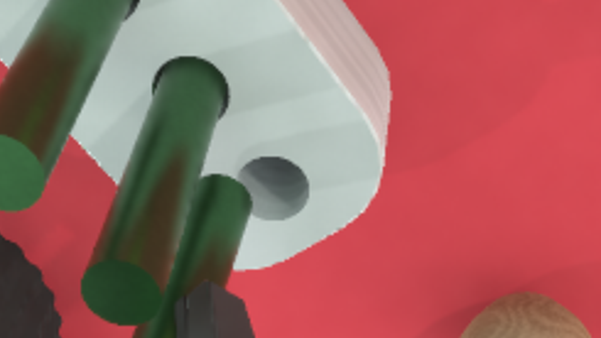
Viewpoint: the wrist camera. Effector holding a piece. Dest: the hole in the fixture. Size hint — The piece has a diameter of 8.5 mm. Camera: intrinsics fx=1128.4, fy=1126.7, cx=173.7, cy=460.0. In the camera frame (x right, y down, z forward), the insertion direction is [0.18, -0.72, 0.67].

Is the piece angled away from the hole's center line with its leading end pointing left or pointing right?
right
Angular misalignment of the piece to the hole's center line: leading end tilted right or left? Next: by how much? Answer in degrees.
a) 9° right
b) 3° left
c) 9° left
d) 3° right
d
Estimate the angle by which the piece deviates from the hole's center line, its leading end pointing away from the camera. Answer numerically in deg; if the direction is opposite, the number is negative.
-3
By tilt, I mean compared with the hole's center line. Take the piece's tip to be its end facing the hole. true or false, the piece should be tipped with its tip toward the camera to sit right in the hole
false
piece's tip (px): (220,201)
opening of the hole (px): (271,189)
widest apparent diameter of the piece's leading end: 65 px
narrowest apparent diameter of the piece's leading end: 52 px
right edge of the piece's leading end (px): (251,210)
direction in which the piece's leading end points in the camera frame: [0.24, -0.74, 0.63]
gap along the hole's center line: 5.1 mm
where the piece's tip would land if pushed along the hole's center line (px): (226,180)
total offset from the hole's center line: 6.2 mm
